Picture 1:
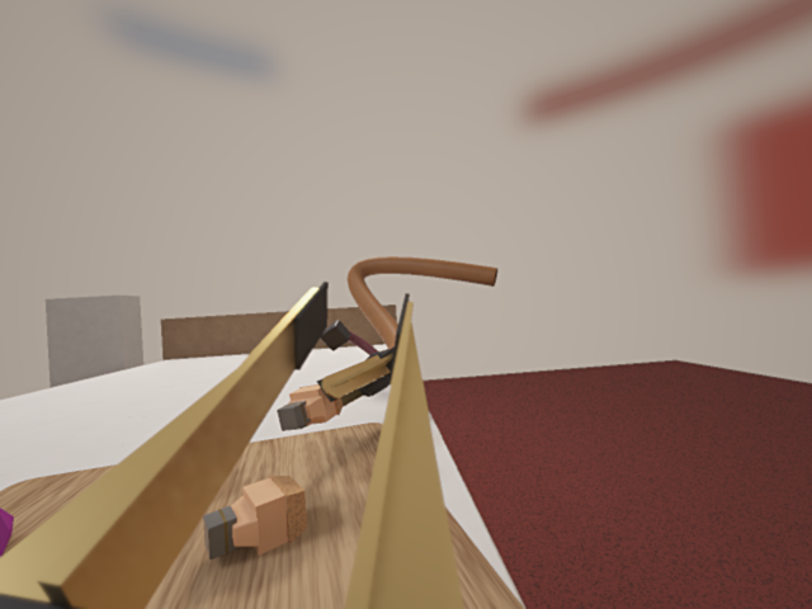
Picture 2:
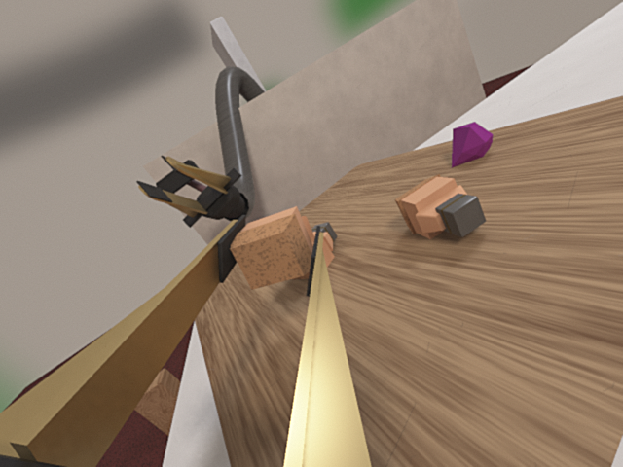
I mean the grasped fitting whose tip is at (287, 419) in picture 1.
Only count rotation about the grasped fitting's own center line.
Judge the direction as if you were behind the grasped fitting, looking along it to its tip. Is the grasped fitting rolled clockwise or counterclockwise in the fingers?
Counterclockwise
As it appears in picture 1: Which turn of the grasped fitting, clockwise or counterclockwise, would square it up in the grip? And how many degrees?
28° counterclockwise
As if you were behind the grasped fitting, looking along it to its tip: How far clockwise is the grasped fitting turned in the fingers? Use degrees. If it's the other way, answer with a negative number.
-28
